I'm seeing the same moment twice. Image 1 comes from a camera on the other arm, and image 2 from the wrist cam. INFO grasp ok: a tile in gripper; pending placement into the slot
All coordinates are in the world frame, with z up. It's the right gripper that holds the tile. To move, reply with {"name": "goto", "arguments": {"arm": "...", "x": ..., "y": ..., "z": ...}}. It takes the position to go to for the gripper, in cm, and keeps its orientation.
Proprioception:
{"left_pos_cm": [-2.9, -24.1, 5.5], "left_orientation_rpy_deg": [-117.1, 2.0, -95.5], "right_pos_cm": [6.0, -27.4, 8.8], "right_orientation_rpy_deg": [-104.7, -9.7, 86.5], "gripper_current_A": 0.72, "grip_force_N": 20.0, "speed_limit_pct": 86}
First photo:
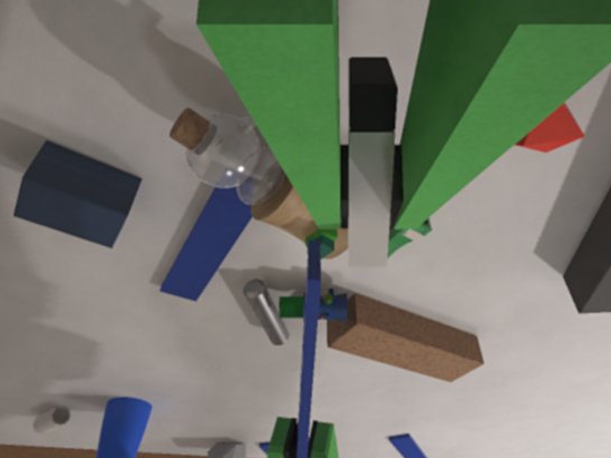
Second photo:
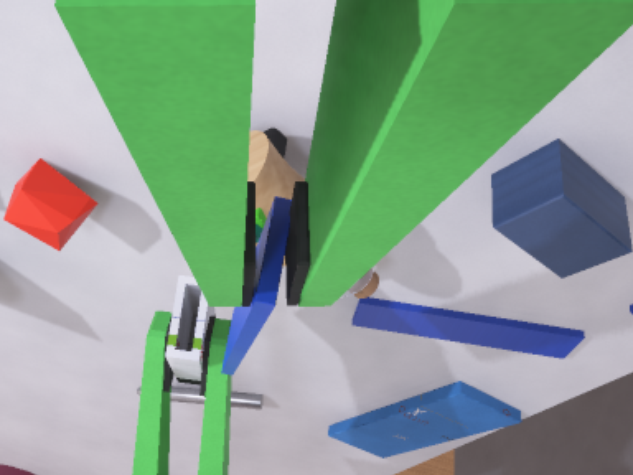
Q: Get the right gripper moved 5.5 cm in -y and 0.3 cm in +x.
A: {"name": "goto", "arguments": {"arm": "right", "x": 6.3, "y": -32.9, "z": 8.8}}
